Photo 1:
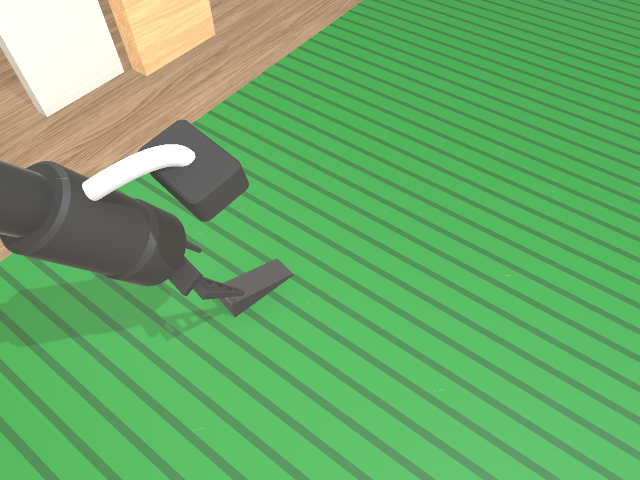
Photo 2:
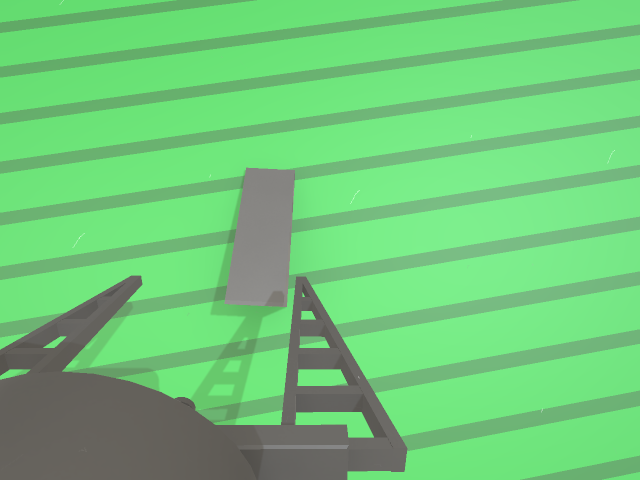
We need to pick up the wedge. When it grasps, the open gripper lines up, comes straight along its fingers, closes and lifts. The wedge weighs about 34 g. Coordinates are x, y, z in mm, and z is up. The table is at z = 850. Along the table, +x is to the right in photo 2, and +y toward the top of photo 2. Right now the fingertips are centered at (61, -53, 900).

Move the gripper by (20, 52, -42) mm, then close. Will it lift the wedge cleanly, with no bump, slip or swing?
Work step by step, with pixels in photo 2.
Open fingertips: (216, 196) and (334, 197)
Their height above the table: 8 mm
Way in: clear.
The fingers overlap it by 4 mm from their tips.
Width at the pads: 29 mm
Once gripped, the pads press on it about 10° from head-on.
Weight: about 34 g
Center of mass: (262, 251)
The pads can hold that.
Answer: Yes.

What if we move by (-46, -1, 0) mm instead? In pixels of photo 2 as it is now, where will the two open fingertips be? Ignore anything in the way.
(36, 281) and (192, 282)

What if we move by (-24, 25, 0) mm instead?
(93, 224) and (244, 226)
